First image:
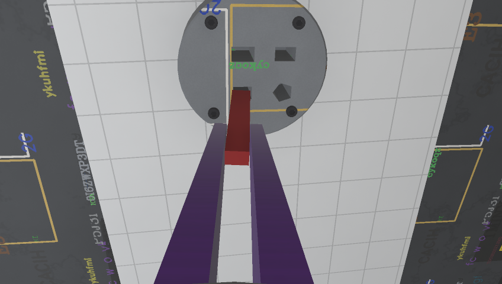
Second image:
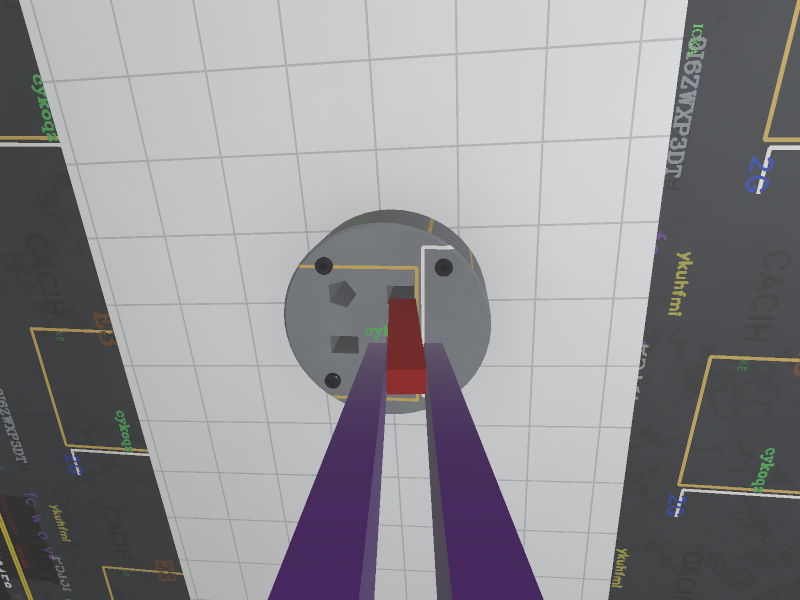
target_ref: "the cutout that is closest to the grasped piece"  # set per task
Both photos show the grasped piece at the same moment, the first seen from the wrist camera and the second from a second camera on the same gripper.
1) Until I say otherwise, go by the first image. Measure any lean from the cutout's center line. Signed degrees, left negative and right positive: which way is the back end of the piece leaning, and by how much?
-7.5°
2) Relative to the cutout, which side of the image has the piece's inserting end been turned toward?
Right
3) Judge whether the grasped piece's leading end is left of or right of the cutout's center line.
left
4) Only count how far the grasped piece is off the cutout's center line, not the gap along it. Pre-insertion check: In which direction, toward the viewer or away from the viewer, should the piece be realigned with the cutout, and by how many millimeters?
Away from the viewer, 2 mm
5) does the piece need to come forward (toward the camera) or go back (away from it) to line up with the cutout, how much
back, 2 mm
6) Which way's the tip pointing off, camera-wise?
Toward the camera.
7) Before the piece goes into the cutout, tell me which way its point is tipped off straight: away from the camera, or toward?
Toward
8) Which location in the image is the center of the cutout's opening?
(242, 93)
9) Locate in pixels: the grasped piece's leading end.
(241, 95)
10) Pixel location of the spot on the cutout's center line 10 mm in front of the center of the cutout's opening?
(244, 99)
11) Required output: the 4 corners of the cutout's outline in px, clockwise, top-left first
(233, 86), (251, 86), (251, 99), (233, 99)
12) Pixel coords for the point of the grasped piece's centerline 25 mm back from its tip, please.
(239, 117)
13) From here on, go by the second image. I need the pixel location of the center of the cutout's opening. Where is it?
(400, 295)
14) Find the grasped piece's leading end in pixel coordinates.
(402, 307)
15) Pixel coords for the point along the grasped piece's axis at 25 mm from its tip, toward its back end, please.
(403, 331)
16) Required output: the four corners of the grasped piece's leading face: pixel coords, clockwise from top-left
(389, 298), (415, 298), (415, 315), (389, 315)
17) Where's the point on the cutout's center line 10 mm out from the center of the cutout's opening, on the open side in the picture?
(397, 304)
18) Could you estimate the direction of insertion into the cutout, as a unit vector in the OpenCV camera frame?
[0.09, -0.34, 0.94]
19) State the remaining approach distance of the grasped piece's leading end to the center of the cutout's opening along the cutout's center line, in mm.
9 mm
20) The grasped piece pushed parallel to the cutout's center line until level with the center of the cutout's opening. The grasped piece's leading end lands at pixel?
(404, 298)
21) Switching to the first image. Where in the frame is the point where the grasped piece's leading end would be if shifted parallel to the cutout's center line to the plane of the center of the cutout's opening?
(239, 90)
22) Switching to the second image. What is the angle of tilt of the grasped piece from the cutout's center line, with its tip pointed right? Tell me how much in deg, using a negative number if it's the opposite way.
-5.4
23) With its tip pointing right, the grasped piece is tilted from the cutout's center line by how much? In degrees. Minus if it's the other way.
-5.4
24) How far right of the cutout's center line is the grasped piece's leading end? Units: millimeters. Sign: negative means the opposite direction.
2
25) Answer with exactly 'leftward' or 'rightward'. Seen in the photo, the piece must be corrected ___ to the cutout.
leftward
